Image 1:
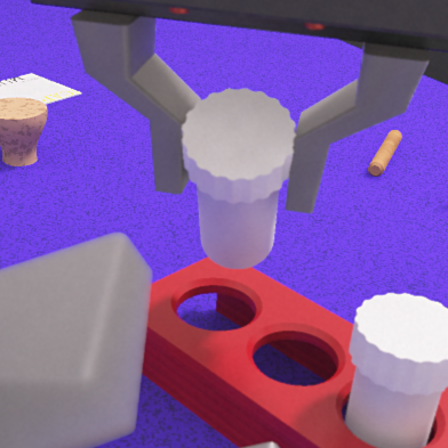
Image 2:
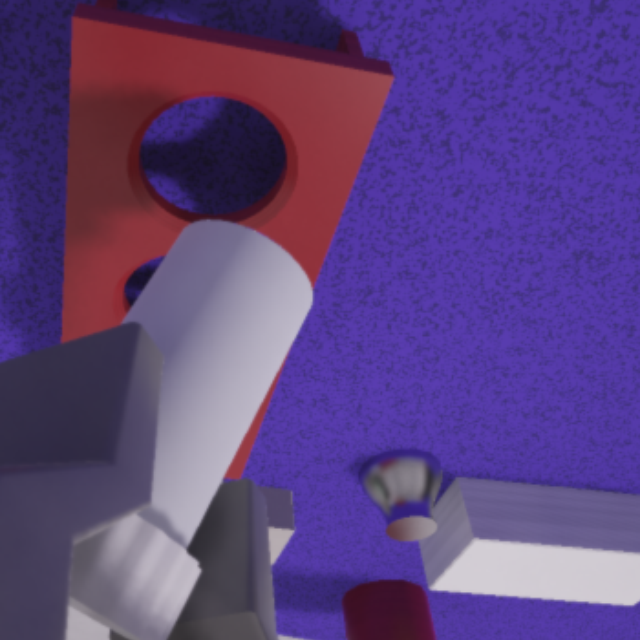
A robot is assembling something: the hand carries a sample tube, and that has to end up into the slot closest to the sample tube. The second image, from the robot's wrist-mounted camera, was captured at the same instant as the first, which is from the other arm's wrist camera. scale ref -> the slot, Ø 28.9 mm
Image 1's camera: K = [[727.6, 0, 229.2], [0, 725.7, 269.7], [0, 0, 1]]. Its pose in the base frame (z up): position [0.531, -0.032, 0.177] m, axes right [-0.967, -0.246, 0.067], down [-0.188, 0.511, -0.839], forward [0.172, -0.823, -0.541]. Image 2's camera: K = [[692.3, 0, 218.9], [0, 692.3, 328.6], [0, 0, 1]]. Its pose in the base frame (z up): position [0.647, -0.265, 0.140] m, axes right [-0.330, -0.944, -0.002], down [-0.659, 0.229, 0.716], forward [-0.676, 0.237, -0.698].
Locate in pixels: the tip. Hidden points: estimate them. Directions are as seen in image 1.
[237, 238]

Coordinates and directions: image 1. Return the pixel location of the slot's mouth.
[216, 303]

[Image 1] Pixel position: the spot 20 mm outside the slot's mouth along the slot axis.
[220, 255]

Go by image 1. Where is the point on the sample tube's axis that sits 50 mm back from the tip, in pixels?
[238, 150]

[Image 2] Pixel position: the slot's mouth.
[212, 171]

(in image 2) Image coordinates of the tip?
[246, 269]

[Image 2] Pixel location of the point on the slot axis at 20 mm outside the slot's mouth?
[211, 236]

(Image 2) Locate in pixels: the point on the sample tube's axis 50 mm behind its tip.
[89, 537]

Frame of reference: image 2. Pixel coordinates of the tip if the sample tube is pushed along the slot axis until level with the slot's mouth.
[243, 183]

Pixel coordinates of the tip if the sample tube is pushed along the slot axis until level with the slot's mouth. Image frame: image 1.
[232, 298]

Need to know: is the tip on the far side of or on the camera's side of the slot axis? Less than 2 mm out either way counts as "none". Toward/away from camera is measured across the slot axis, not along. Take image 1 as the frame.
far side

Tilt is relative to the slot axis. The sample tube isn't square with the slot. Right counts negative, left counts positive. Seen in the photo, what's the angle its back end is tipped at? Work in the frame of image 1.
2°

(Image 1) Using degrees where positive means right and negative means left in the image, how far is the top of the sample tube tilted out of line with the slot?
-2°

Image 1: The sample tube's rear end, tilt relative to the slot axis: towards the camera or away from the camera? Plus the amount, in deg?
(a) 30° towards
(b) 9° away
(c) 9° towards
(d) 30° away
a

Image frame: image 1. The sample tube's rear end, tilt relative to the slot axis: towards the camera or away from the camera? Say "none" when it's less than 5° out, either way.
towards
